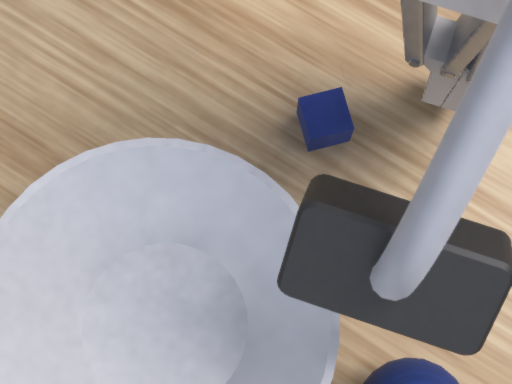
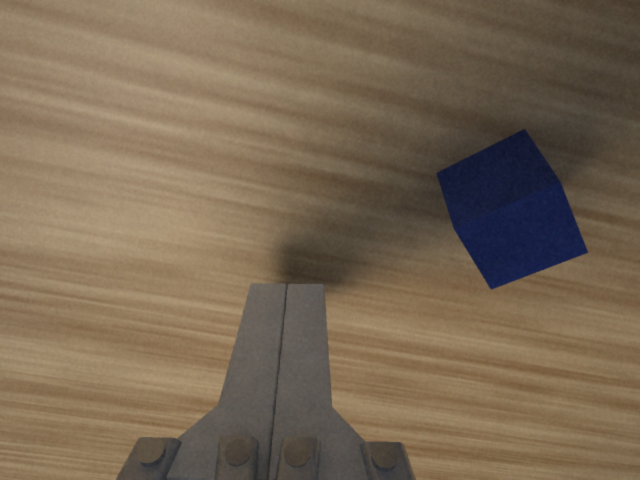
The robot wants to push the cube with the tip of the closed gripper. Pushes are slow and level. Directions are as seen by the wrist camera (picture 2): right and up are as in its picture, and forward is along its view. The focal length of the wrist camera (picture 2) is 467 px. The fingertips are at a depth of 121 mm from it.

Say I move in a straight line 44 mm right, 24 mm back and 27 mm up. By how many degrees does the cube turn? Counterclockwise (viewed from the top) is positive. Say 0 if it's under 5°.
-34

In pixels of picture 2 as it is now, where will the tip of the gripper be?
[490, 197]

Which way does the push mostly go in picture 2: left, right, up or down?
right

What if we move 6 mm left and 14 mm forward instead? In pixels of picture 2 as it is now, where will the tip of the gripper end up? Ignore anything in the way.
[272, 302]

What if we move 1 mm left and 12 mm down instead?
[286, 356]

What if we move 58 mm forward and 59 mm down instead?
[298, 439]
